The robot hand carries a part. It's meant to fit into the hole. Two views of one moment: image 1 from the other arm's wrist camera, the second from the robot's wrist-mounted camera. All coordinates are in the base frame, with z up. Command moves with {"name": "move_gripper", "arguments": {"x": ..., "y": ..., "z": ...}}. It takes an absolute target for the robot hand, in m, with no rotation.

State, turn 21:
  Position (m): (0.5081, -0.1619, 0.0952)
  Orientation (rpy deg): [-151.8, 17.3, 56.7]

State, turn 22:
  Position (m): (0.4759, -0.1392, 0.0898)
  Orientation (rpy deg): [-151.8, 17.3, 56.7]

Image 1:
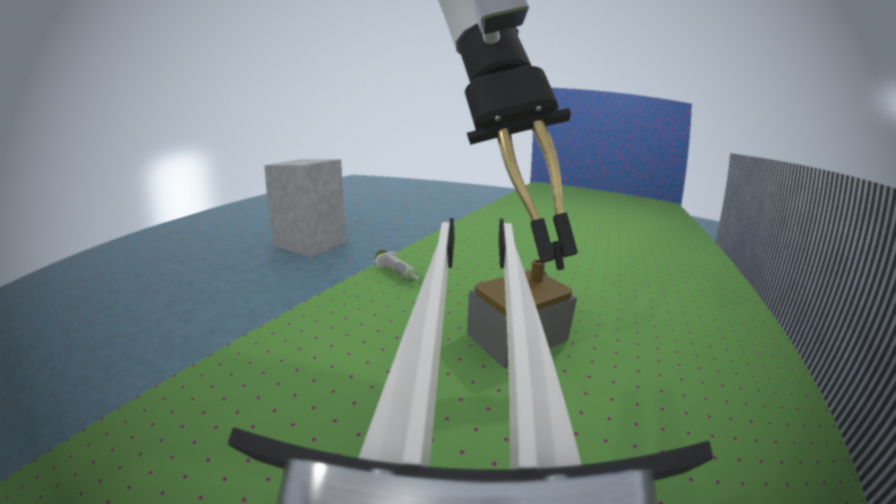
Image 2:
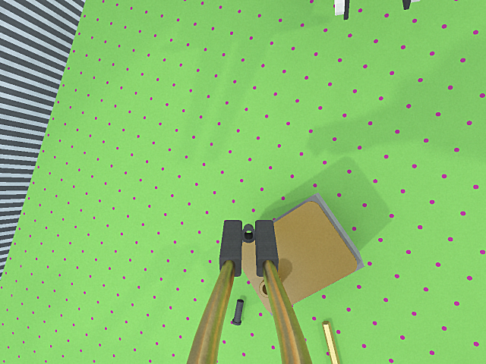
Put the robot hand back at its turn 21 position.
{"name": "move_gripper", "arguments": {"x": 0.5081, "y": -0.1619, "z": 0.0952}}
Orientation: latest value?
[-151.8, 17.3, 56.7]
